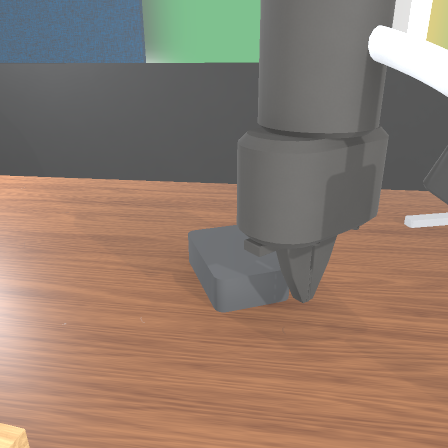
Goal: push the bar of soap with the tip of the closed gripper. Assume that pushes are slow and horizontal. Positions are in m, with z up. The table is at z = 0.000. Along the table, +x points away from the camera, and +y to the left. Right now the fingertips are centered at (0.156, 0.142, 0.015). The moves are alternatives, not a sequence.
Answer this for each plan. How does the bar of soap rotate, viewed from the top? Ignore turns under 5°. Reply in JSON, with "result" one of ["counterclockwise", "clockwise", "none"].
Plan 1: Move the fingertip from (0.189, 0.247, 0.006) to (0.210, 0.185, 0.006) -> {"result": "none"}
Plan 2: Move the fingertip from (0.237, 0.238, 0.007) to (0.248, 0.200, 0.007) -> {"result": "clockwise"}
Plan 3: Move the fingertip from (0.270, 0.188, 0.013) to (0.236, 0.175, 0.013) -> {"result": "clockwise"}
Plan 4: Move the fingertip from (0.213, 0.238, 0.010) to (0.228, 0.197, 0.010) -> {"result": "clockwise"}
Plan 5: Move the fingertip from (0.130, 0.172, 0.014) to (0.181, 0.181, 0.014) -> {"result": "none"}
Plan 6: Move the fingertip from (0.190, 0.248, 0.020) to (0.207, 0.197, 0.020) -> {"result": "none"}
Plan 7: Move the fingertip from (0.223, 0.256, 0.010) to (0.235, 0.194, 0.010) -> {"result": "clockwise"}
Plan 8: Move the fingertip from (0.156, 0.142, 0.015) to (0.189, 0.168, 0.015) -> {"result": "none"}
